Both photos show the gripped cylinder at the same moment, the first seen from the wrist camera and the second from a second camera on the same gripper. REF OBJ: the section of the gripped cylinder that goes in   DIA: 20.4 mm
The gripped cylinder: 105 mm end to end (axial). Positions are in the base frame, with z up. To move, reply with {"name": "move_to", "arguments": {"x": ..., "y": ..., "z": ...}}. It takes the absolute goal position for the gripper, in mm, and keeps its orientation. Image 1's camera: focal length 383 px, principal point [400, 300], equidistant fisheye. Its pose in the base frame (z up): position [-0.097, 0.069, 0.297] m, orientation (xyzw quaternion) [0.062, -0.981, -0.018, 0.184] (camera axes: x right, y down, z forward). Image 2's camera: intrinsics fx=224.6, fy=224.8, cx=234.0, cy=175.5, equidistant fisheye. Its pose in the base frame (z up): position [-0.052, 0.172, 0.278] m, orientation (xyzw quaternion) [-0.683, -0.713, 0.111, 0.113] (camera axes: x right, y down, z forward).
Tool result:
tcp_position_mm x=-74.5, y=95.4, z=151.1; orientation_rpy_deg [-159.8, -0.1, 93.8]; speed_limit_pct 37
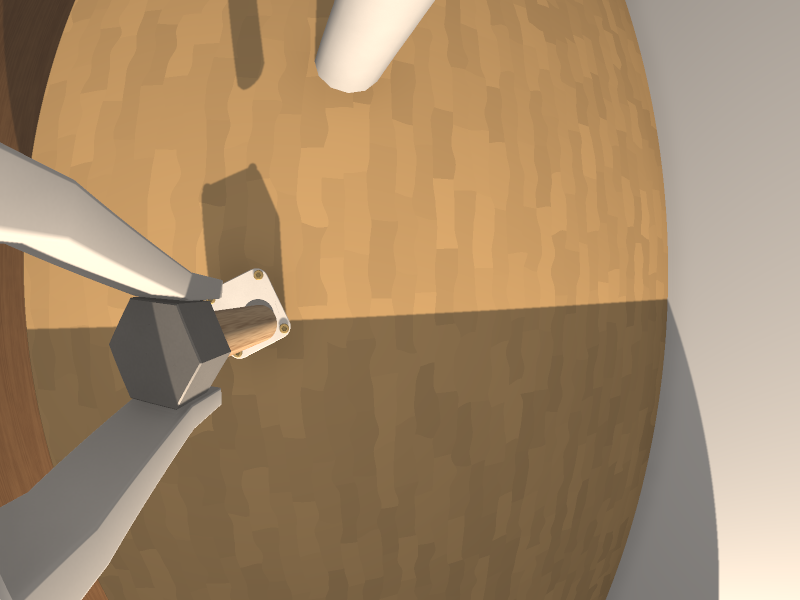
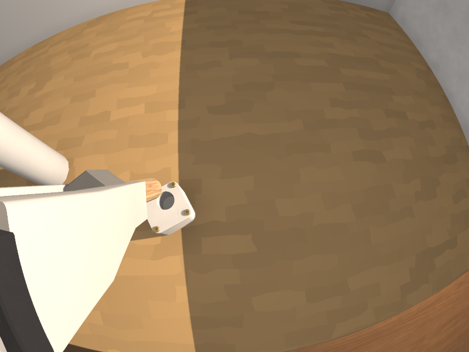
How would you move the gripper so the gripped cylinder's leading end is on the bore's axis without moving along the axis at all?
{"name": "move_to", "arguments": {"x": -72.8, "y": 95.5, "z": 151.1}}
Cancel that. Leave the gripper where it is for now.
{"name": "move_to", "arguments": {"x": -74.5, "y": 95.4, "z": 151.1}}
